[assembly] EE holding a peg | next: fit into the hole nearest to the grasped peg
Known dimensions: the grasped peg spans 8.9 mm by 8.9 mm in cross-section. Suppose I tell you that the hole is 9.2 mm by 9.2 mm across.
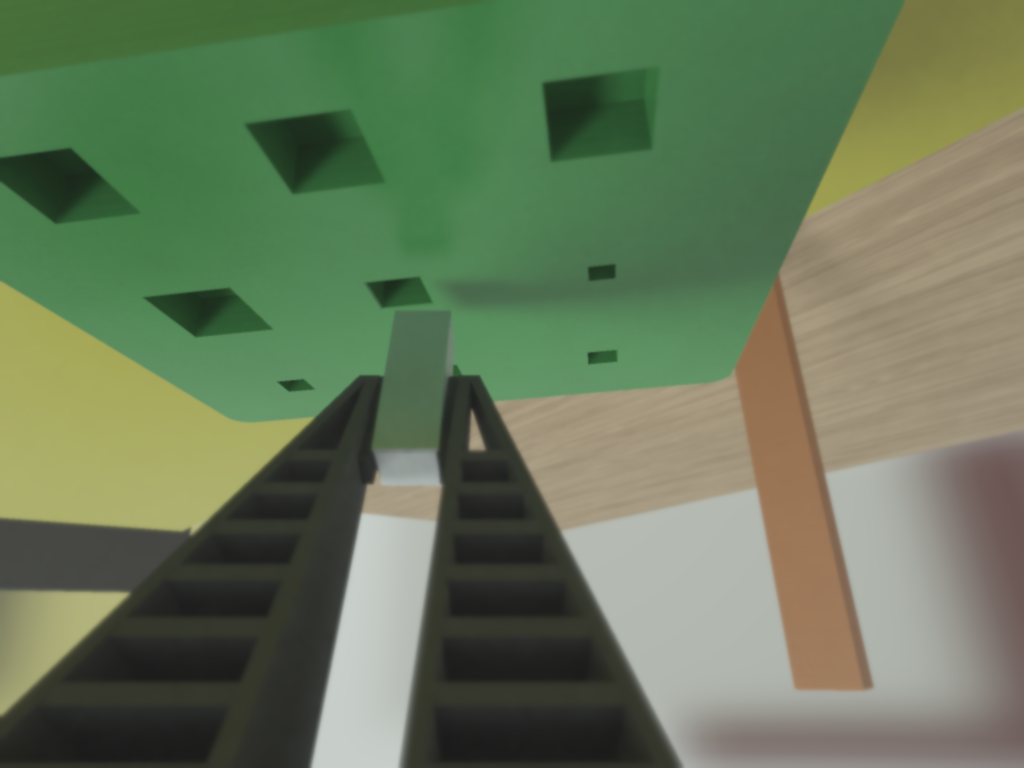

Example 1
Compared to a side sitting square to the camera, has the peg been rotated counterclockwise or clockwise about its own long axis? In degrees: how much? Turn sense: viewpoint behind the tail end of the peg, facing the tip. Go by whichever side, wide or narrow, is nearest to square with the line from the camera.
11° counterclockwise
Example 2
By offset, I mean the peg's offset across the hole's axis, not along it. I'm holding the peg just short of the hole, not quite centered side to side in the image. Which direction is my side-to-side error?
Rightward.
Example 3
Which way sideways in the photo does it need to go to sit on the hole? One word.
left
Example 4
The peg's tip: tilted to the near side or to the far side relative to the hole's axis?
far side
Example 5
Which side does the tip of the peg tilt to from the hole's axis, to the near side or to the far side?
far side
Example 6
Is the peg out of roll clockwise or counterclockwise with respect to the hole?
clockwise
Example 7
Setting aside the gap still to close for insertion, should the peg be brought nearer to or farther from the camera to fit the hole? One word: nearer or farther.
farther
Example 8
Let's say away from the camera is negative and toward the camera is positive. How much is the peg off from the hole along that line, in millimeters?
+2.6 mm
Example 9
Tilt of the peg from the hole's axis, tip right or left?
right
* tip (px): x=425, y=329
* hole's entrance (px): x=400, y=294
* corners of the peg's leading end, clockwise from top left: x=395, y=309, x=450, y=309, x=454, y=347, x=402, y=347
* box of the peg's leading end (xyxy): [395, 309, 454, 347]
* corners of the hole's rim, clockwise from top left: x=365, y=283, x=419, y=277, x=432, y=304, x=383, y=309
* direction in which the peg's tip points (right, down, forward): [0.00, -0.76, 0.65]
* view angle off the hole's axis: 60°
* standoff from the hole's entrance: 7.9 mm
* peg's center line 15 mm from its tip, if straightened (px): x=425, y=414
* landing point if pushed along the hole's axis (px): x=426, y=287
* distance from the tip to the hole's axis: 5.1 mm
